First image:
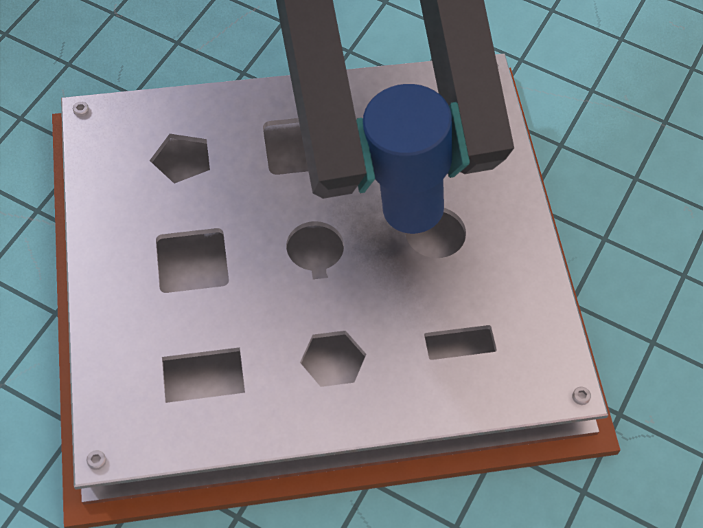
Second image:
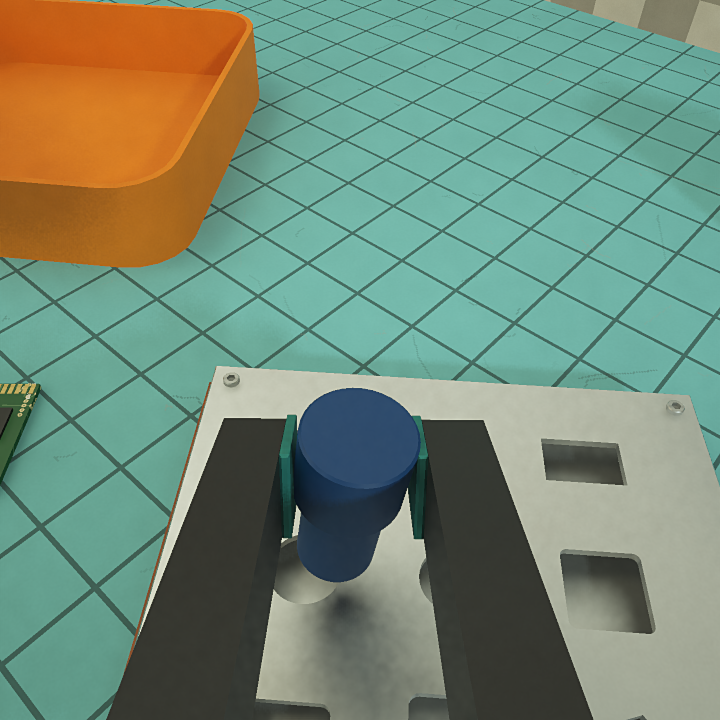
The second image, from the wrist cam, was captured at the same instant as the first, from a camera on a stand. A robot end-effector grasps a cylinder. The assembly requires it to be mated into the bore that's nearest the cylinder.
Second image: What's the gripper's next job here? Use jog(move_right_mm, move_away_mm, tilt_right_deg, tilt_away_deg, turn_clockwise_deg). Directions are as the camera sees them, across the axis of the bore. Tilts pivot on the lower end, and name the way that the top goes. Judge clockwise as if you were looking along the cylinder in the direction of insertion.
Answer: jog(-6.6, 1.8, -7, 1, 0)

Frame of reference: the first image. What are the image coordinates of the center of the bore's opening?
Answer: (435, 231)

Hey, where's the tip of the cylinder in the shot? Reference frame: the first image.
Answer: (413, 208)

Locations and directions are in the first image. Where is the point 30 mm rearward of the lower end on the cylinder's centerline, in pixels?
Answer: (408, 140)

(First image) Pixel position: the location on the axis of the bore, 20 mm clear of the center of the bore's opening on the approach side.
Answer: (443, 189)

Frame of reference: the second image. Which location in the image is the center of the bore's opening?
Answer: (305, 567)

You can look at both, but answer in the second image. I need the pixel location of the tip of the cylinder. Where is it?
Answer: (335, 547)

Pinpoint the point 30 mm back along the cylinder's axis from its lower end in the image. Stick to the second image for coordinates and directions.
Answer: (353, 464)

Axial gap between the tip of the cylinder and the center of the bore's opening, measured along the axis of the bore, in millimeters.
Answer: 11.5 mm

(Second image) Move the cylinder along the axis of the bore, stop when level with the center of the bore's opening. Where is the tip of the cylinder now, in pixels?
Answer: (336, 572)

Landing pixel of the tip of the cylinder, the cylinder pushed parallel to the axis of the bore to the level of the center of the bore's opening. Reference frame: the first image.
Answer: (410, 232)

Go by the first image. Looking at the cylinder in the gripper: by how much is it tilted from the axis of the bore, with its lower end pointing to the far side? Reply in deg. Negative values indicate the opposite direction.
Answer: 2

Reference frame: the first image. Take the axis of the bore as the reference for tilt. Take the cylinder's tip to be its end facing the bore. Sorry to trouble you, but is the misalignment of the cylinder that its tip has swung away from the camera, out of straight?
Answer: Yes
